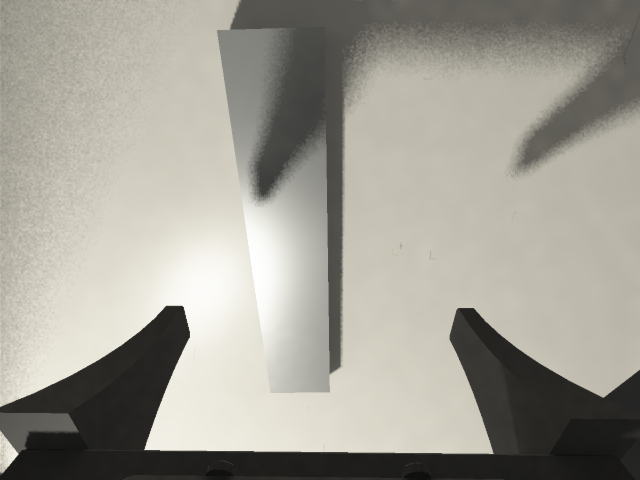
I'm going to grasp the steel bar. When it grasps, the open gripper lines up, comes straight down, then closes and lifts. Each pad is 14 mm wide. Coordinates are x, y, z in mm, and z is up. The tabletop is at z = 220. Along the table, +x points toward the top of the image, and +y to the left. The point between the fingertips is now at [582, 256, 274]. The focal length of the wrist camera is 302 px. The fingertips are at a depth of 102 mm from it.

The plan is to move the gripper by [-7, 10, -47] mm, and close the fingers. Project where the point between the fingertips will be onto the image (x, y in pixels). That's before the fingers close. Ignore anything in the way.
[300, 265]

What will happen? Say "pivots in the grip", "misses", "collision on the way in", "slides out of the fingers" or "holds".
holds

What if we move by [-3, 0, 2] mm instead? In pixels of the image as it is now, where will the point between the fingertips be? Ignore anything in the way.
[319, 332]

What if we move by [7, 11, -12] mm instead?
[288, 284]

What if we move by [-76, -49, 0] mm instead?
[428, 451]

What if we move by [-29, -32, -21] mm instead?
[393, 339]
